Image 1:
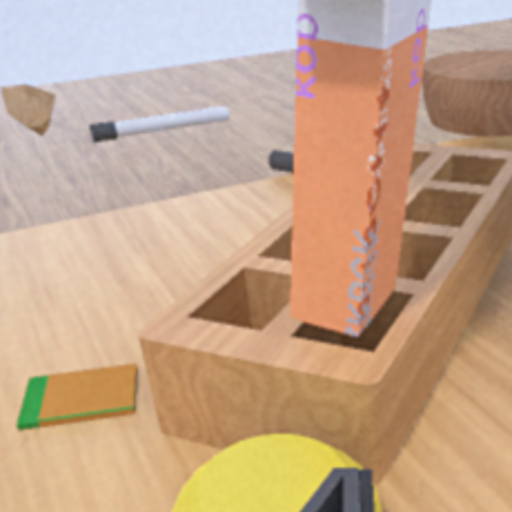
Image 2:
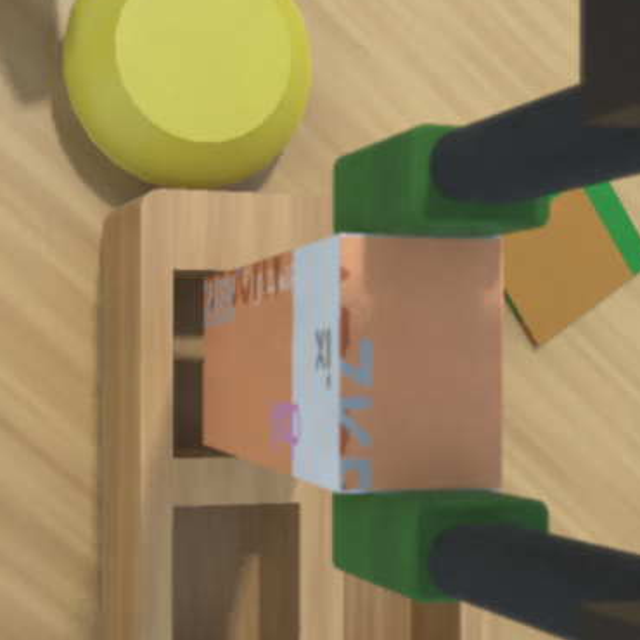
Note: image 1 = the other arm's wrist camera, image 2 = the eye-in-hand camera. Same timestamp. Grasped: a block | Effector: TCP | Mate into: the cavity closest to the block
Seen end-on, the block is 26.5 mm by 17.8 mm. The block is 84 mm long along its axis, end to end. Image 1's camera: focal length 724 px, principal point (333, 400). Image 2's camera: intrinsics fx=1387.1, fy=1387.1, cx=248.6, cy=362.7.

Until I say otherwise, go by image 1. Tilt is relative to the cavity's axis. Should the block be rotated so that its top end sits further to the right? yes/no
no
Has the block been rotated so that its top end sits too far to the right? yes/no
yes
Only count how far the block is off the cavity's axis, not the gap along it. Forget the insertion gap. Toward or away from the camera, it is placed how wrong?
Too far away from the camera
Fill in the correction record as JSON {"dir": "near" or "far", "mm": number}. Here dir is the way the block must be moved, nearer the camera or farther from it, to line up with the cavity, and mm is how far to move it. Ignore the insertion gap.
{"dir": "near", "mm": 0.7}
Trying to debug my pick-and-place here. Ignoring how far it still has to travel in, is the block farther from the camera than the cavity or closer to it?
Farther
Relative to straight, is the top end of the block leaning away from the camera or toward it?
It leans 2.3 degrees toward the camera.
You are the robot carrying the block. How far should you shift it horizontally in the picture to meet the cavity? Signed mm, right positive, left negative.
+2.4 mm
